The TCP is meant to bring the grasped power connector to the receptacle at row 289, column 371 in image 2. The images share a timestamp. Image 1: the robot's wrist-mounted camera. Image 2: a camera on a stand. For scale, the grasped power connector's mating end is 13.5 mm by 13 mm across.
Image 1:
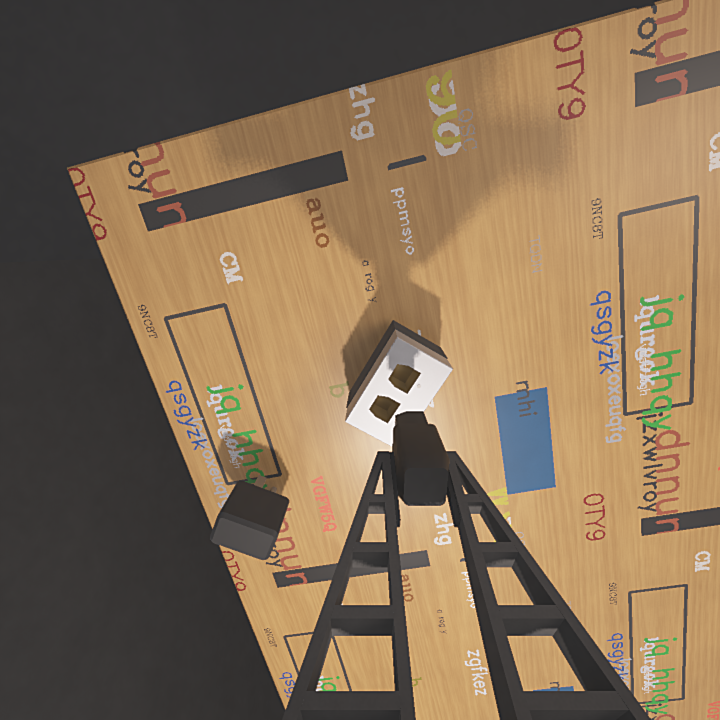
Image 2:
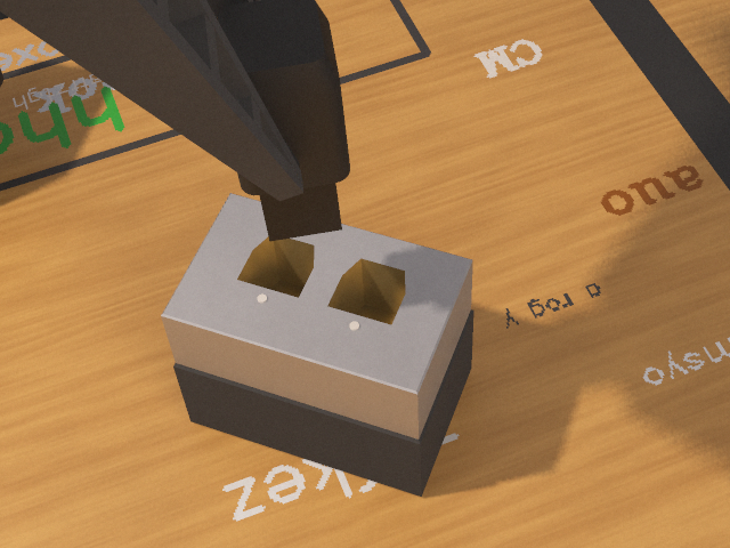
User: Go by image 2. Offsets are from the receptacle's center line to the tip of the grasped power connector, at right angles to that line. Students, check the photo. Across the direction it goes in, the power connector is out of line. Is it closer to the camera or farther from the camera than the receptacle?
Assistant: Closer

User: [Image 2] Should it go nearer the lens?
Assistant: No

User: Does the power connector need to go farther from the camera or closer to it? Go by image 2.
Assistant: Farther from the camera, by 1 mm.

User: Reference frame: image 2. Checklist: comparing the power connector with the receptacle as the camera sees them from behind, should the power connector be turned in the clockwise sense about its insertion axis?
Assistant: Yes

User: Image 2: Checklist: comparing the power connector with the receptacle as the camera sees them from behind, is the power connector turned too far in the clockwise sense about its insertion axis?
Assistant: No

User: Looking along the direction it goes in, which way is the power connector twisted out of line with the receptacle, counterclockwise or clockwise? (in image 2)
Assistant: It's twisted 30° counterclockwise out of line.

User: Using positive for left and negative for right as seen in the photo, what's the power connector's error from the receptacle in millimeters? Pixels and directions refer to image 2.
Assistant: +12 mm

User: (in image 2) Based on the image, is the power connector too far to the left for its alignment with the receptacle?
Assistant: Yes

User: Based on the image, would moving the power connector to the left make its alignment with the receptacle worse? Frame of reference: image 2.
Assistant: Yes

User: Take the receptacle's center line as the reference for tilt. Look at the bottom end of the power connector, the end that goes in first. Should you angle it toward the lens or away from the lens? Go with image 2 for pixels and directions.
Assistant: toward
